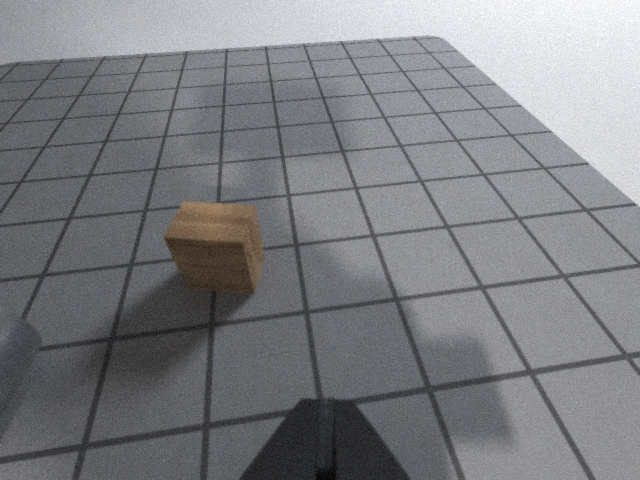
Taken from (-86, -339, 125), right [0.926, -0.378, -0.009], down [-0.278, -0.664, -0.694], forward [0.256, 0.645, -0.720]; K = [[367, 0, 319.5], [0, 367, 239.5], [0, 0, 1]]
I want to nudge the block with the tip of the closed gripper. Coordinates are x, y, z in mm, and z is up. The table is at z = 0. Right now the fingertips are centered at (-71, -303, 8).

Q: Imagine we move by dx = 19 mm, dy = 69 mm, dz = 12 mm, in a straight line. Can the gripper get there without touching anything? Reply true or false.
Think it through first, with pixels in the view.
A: Path of the gripper's tip: (326, 416) to (305, 224)
Height above the table: 8 mm to 21 mm
Nothing is in the way.
Answer: true
